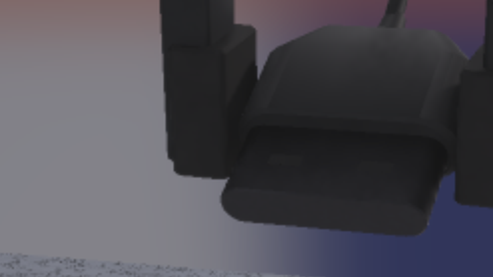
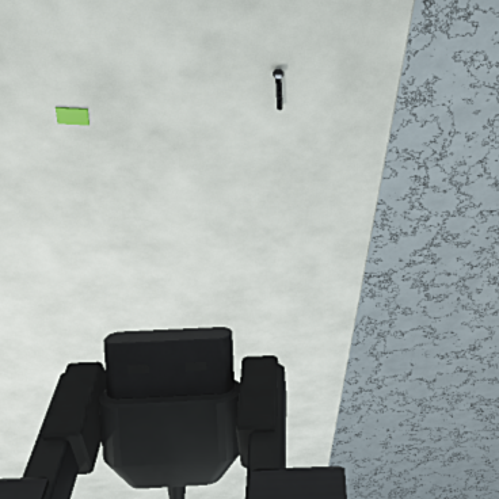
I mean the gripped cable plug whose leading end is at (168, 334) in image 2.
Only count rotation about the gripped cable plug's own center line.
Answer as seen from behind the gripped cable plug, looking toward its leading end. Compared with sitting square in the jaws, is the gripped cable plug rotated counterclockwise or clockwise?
Clockwise
